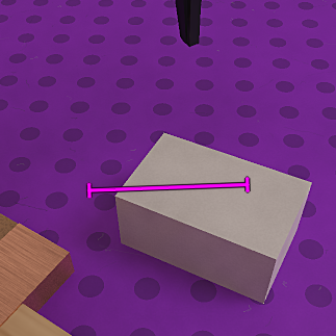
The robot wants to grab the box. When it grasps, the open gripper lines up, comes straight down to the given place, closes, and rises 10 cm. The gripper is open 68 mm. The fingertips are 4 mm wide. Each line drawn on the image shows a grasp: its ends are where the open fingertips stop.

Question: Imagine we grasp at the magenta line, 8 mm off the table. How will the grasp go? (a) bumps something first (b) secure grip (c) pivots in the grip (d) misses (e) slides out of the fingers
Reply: e
